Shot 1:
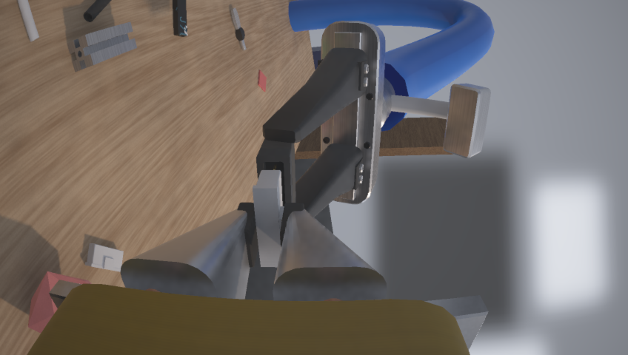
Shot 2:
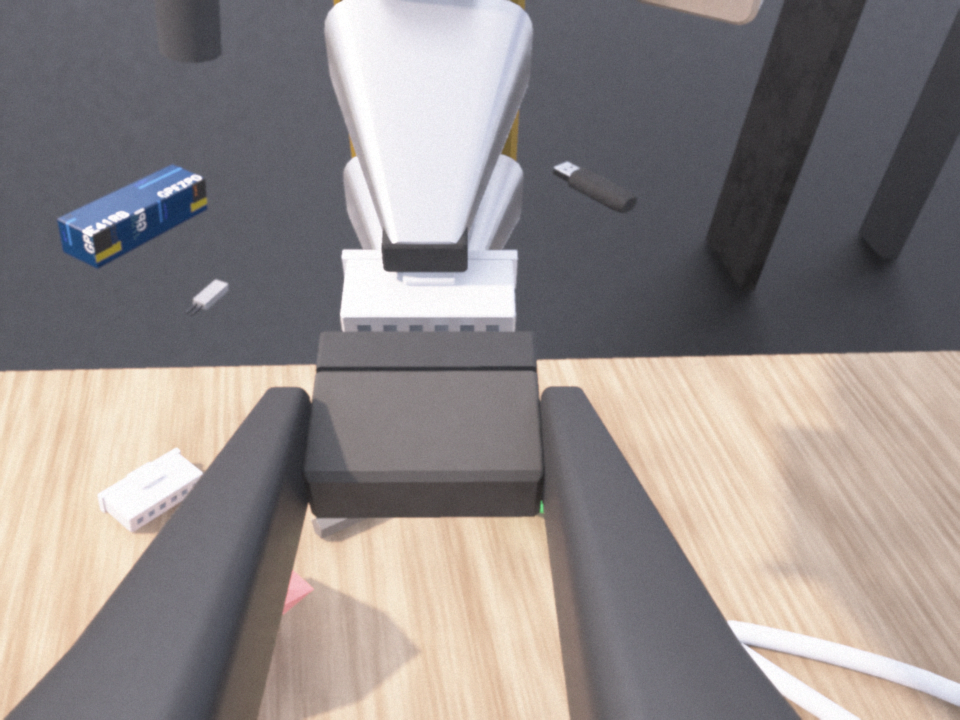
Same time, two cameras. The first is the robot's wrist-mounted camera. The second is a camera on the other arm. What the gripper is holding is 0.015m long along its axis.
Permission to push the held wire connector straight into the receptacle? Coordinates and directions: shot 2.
Yes. It's lined up and straight, so slide it straight in.
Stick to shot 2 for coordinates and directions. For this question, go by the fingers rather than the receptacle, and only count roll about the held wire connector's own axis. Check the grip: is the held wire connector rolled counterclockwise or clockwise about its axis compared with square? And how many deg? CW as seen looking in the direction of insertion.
0.0°
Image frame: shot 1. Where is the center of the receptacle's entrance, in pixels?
(275, 198)
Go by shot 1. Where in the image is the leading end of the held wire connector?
(273, 206)
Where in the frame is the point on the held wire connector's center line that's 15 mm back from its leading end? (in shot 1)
(268, 230)
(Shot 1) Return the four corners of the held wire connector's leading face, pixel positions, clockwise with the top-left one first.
(260, 169), (280, 169), (284, 239), (266, 239)
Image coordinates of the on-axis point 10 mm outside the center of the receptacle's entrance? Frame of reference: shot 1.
(272, 212)
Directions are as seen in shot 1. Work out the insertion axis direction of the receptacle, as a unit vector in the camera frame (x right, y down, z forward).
[0.00, -0.43, 0.91]
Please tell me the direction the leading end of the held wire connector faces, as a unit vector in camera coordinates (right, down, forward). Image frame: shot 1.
[0.00, -0.42, 0.91]
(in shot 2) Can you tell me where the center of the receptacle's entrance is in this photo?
(428, 356)
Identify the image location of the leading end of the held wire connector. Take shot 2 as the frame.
(428, 329)
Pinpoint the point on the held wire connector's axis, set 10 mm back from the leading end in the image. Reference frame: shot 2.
(430, 286)
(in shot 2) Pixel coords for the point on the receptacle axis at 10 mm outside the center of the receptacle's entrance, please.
(430, 310)
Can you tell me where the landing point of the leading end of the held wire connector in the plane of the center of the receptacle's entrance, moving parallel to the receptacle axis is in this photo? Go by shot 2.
(427, 356)
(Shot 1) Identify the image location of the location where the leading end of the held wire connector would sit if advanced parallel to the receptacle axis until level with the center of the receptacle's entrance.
(274, 198)
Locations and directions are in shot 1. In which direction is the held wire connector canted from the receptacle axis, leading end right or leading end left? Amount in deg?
Left, 0.1°
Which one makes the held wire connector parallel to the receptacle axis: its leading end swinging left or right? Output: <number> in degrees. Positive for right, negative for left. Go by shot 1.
0.1
